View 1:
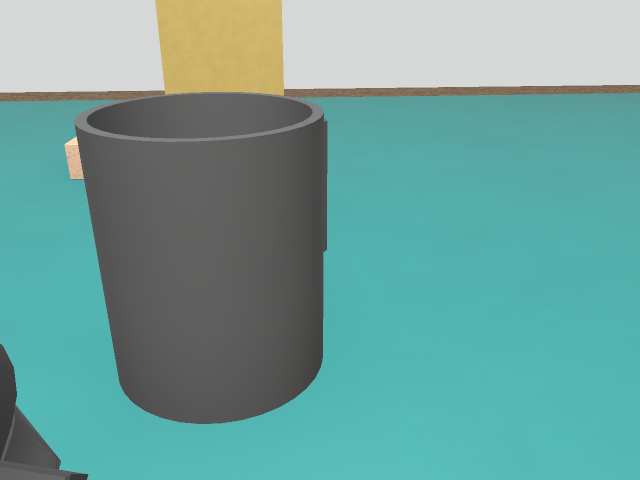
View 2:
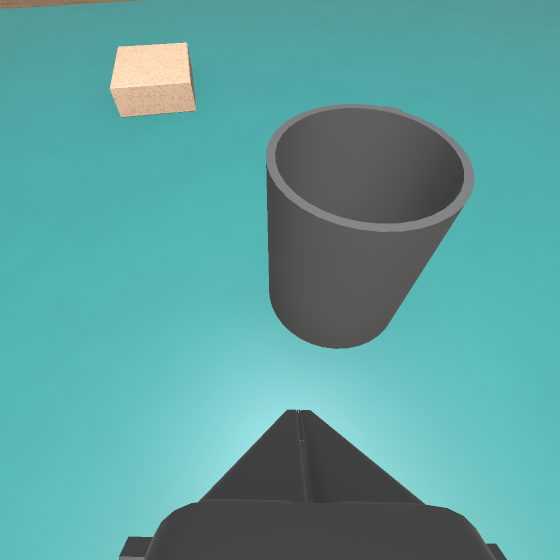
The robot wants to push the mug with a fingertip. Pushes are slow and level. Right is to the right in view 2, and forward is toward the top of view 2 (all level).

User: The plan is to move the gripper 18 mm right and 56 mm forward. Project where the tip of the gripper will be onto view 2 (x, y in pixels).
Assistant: (327, 314)

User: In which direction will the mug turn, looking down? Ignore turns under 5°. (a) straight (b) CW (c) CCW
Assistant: a

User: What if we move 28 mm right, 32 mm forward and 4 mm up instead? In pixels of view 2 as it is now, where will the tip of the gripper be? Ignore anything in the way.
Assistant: (352, 355)

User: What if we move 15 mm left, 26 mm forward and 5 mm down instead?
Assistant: (265, 371)

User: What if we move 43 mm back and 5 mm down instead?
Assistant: (300, 546)

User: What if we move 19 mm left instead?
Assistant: (255, 425)
